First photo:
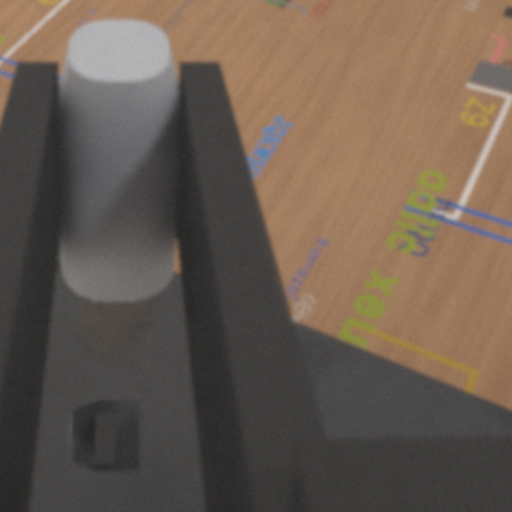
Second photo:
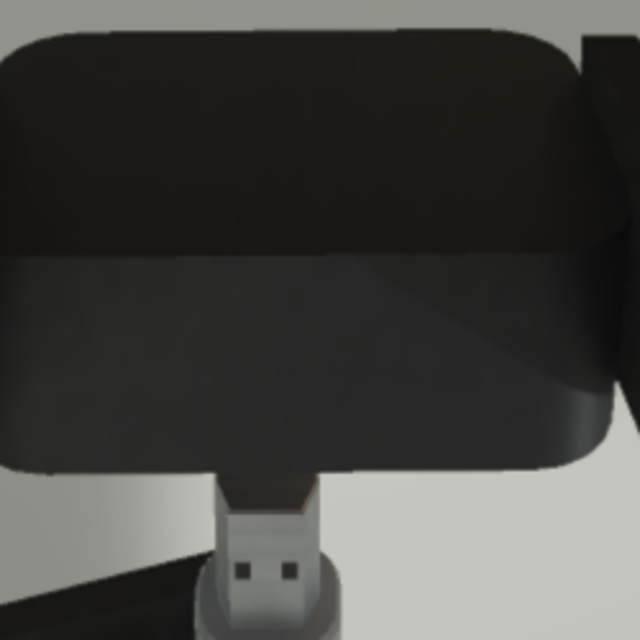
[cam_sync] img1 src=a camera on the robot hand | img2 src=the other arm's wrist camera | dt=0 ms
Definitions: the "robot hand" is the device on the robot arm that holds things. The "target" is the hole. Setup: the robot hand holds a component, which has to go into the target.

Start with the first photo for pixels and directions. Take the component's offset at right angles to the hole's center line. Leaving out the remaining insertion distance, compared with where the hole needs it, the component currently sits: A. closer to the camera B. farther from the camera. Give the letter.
B

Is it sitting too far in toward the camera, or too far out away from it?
Too far out away from it

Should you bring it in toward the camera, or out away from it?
In toward the camera

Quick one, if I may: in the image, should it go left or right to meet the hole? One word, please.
left

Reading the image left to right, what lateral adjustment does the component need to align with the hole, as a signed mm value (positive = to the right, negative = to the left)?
-1.9 mm
